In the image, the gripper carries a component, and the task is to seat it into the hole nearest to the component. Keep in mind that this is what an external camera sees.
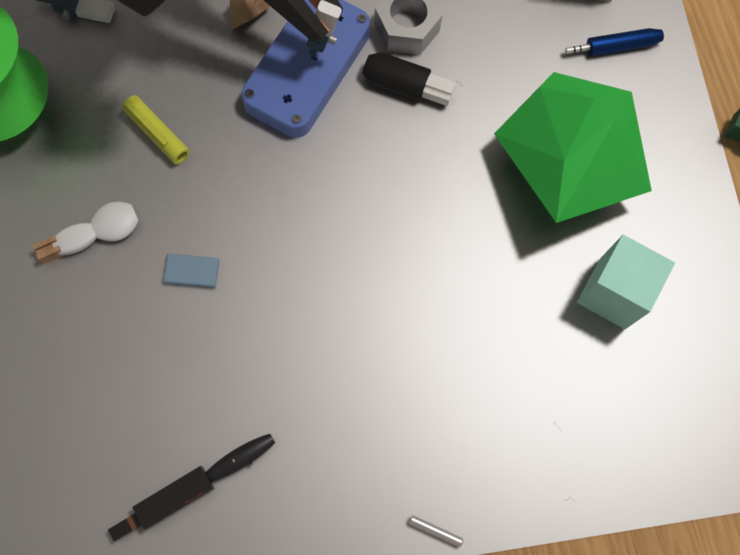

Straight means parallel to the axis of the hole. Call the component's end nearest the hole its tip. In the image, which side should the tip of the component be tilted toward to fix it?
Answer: Right
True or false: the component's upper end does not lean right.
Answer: false
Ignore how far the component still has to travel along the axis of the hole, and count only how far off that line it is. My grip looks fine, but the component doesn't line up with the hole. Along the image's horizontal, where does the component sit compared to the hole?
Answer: To the left of it.
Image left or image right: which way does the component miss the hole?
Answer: Image left
